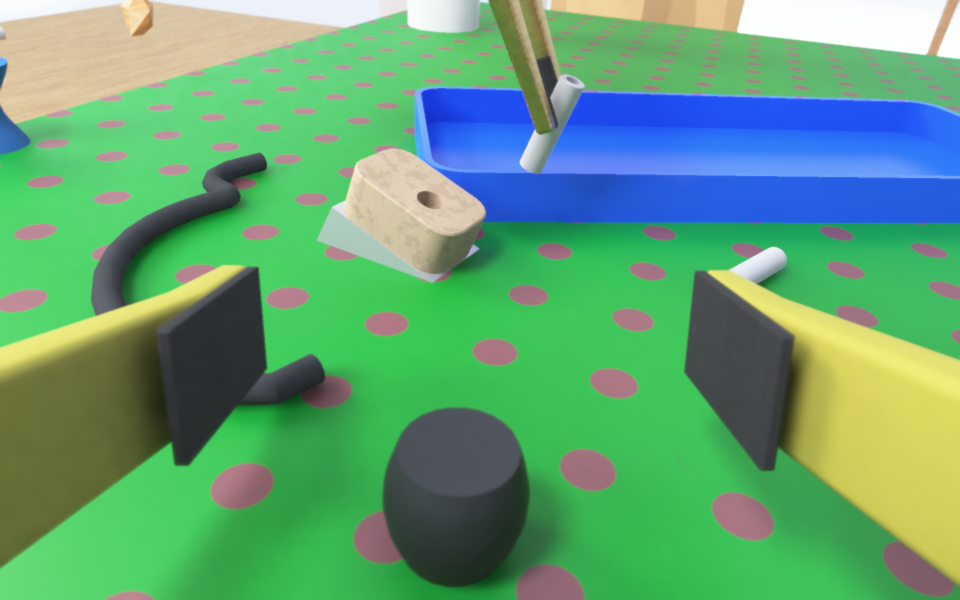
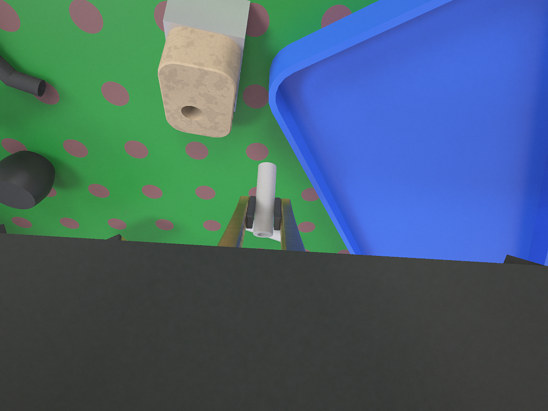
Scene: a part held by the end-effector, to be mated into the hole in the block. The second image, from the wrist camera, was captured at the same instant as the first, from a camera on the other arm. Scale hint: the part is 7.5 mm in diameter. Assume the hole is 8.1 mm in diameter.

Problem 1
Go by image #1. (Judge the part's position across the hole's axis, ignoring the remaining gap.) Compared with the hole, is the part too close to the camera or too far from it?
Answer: Too far

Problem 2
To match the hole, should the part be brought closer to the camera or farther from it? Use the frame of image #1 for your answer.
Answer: Closer
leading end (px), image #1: x=530, y=166
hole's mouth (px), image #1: x=430, y=200
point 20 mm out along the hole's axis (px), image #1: x=453, y=140
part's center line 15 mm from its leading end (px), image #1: x=551, y=124
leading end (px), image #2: x=267, y=166
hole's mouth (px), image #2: x=192, y=113
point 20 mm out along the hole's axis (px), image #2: x=182, y=160
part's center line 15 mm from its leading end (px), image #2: x=265, y=200
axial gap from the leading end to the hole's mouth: 9.8 mm
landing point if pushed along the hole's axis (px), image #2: x=269, y=146
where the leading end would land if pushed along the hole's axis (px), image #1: x=518, y=191
